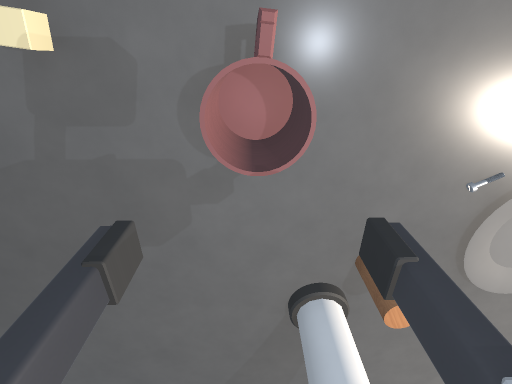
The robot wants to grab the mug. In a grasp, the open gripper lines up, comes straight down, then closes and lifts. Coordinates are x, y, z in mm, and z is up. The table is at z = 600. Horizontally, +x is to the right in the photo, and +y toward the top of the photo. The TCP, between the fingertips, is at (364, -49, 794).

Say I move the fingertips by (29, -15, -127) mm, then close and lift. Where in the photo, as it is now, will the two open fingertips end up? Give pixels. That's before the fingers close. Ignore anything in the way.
(233, 161) and (335, 160)

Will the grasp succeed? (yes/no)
no
